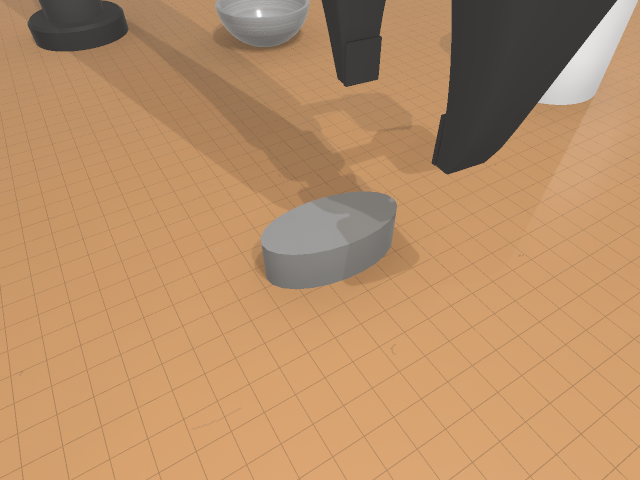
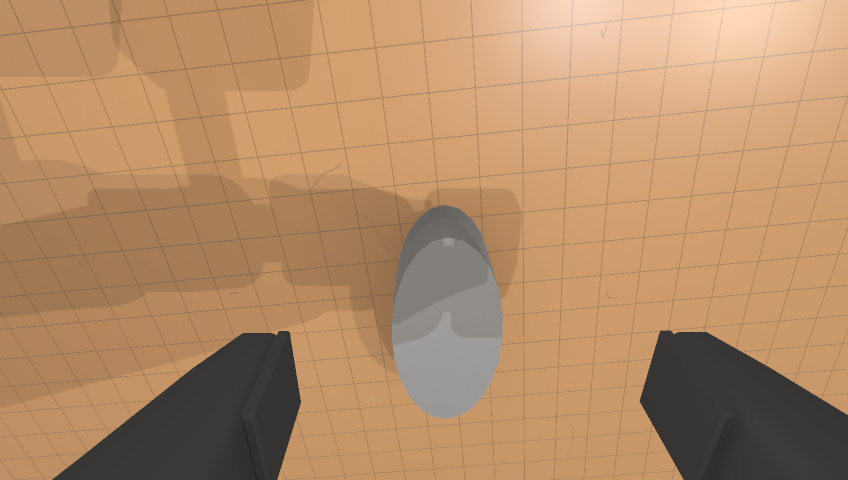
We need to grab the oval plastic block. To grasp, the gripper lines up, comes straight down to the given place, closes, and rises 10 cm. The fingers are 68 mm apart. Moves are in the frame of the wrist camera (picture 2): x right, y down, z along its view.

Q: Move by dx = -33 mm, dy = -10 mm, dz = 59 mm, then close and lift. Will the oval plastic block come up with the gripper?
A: No

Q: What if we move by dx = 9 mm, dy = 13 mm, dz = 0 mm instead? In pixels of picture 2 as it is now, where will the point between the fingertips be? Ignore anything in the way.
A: [517, 436]
